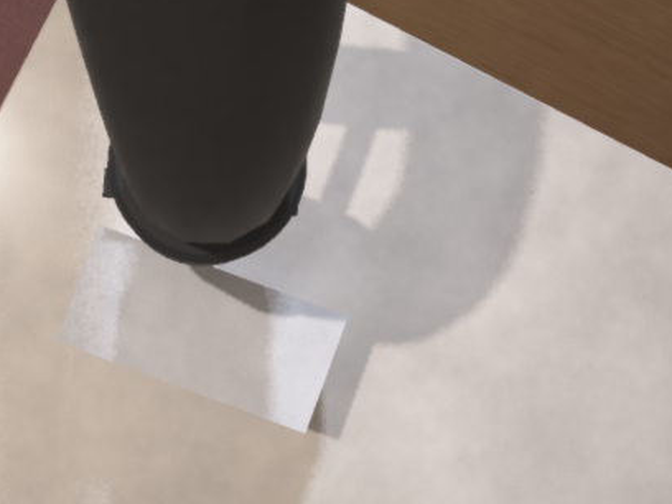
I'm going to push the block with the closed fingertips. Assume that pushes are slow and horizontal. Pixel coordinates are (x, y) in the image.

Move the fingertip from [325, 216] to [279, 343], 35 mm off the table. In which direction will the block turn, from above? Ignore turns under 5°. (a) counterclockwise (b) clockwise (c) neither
b
